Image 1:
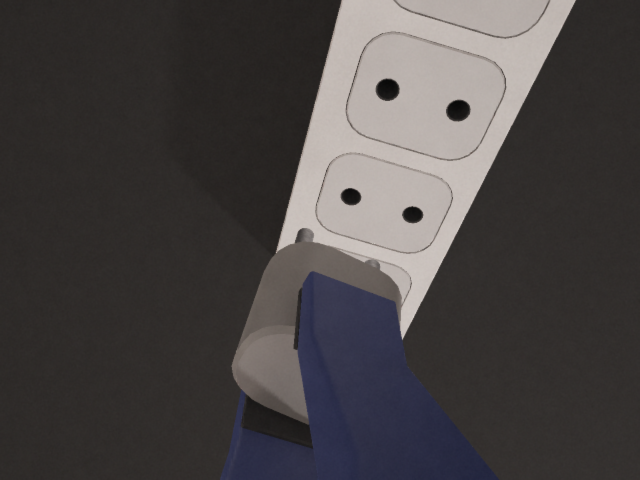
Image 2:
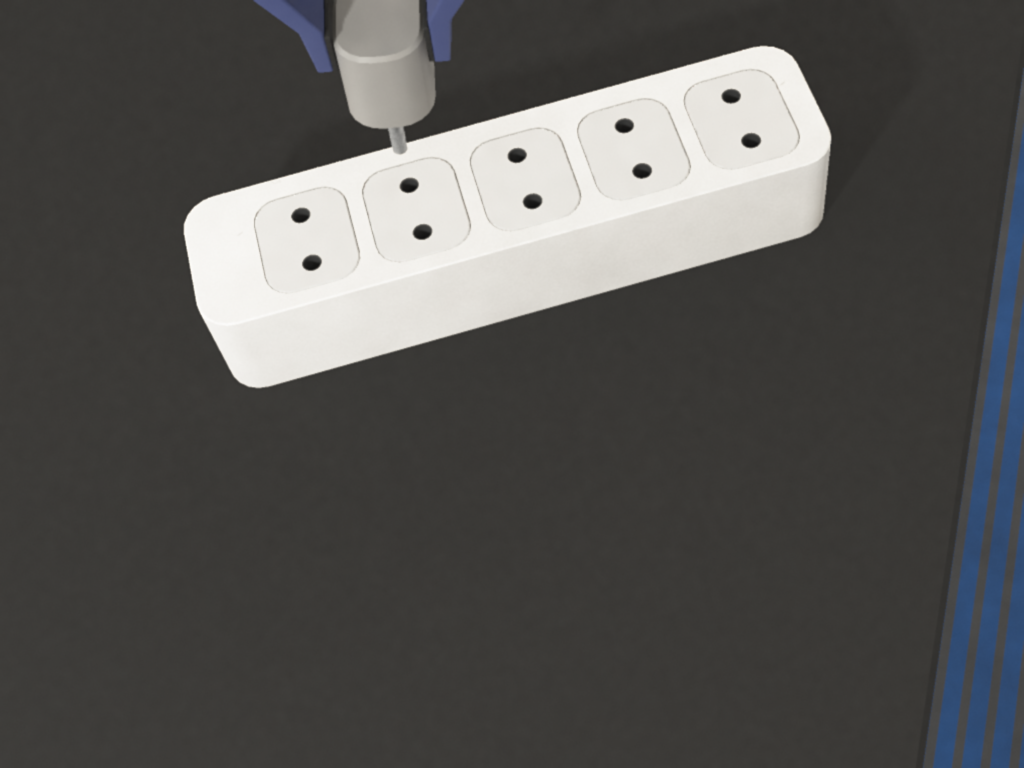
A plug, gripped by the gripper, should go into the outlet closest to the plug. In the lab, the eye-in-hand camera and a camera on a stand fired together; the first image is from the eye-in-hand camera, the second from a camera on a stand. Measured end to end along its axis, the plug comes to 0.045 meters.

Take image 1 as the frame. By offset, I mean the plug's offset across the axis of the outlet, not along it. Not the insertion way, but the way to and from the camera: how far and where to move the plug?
3.6 mm farther from the camera

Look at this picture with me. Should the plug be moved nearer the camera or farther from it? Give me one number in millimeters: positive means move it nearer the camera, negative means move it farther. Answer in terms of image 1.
-3.6 mm

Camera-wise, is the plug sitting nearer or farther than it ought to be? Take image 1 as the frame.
nearer

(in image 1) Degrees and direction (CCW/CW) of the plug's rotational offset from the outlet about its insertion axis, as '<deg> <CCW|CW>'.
11 CW

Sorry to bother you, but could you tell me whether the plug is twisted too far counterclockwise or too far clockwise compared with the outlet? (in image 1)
Clockwise

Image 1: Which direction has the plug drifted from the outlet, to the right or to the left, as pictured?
It has drifted to the left.

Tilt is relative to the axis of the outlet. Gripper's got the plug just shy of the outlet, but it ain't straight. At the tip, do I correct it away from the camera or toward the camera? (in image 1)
Toward
